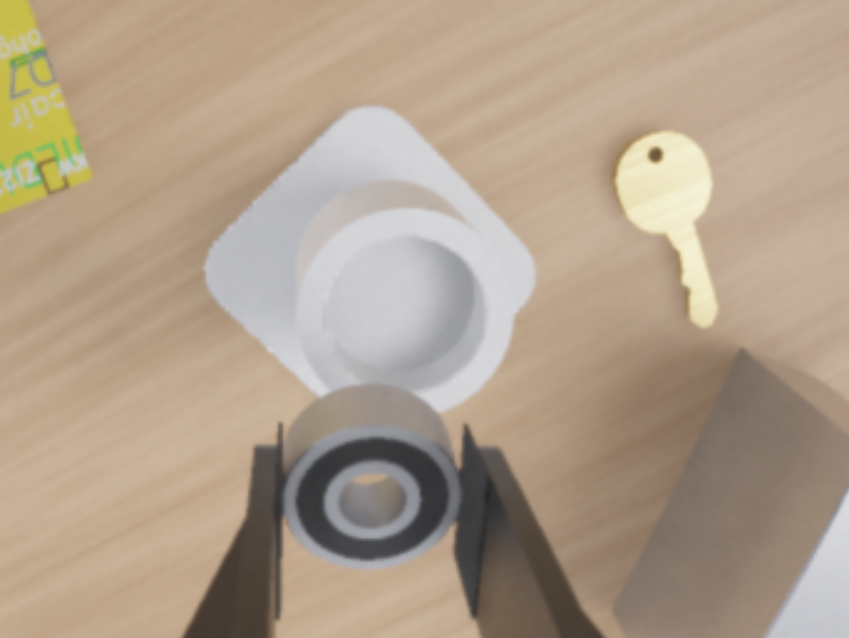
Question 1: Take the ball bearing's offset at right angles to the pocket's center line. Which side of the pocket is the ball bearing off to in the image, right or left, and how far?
Left, 12.5 mm
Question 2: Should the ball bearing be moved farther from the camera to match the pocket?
No
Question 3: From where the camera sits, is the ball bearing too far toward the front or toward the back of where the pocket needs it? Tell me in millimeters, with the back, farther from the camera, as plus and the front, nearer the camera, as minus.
+15.0 mm
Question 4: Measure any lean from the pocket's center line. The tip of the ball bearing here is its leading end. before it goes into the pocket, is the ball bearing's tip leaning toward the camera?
yes
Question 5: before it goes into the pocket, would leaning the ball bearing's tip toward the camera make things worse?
yes
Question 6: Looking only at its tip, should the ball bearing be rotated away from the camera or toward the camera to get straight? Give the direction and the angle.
Away from the camera, 10°
